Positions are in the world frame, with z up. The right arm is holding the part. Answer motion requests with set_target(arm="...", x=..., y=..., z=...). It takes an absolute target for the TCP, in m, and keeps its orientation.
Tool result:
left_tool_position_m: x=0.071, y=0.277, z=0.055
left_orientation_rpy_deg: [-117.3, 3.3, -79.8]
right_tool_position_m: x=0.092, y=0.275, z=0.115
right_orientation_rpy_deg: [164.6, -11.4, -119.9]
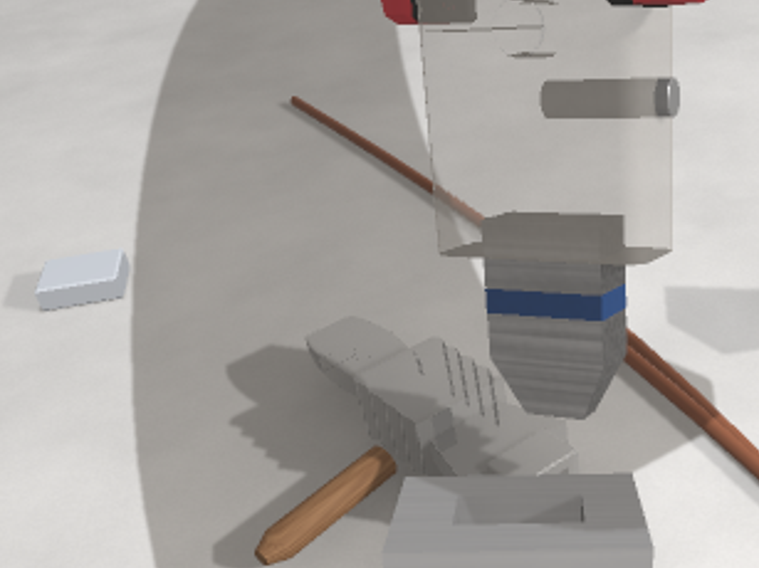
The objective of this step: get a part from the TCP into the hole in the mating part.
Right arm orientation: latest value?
[164.6, -11.4, -119.9]
